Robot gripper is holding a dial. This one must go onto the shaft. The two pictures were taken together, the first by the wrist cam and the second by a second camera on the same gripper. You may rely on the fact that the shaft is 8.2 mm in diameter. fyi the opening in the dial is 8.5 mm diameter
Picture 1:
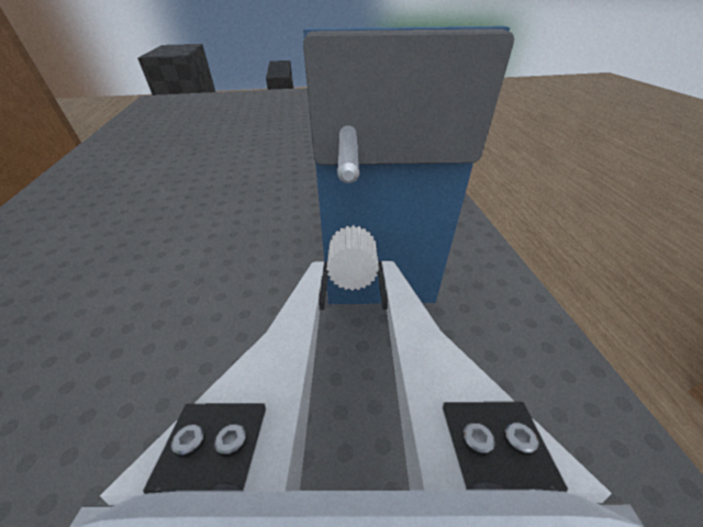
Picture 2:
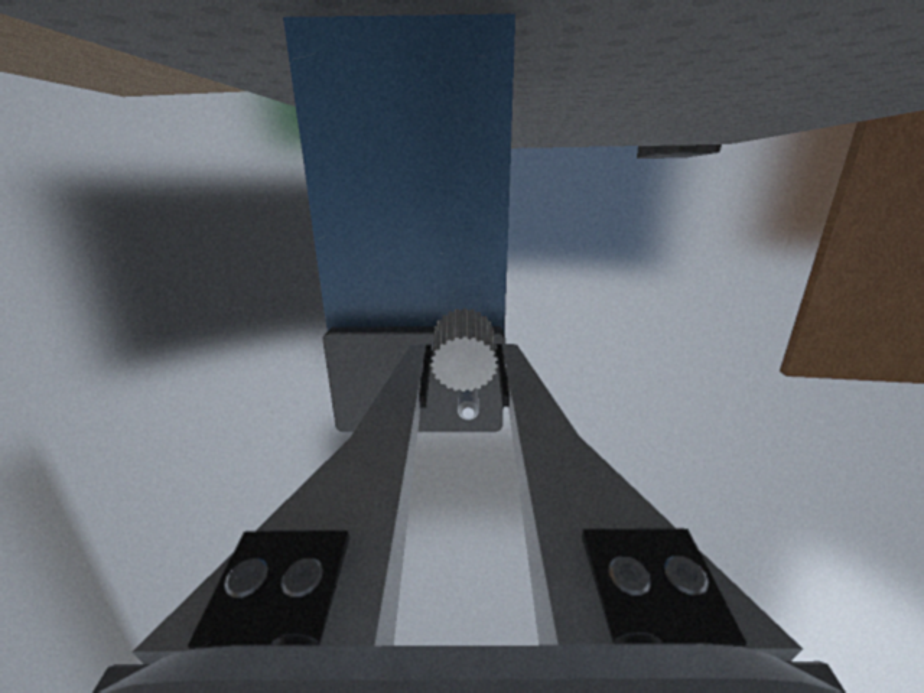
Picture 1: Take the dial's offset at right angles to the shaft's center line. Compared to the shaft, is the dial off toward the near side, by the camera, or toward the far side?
Toward the far side, 32.6 mm.
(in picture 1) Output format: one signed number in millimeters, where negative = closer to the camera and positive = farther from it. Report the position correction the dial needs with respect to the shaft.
-32.6
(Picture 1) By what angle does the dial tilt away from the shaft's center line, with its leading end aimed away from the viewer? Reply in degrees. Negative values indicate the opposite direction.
10
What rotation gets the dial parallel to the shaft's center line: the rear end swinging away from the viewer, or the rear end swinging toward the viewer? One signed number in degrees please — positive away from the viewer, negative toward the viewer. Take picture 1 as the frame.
10
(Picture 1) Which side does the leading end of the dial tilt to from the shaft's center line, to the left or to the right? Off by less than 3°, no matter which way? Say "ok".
ok
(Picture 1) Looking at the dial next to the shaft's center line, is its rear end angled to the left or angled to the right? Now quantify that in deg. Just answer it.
0°
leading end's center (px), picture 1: [352, 246]
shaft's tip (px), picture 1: [348, 175]
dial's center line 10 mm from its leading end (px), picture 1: [352, 258]
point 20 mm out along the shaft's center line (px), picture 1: [348, 203]
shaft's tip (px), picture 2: [468, 412]
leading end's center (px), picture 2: [464, 334]
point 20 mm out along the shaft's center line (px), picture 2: [468, 444]
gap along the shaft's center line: 2.5 mm
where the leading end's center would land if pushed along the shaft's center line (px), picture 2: [464, 331]
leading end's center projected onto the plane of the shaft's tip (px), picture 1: [352, 242]
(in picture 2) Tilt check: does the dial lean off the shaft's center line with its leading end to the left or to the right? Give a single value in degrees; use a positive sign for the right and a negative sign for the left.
-1
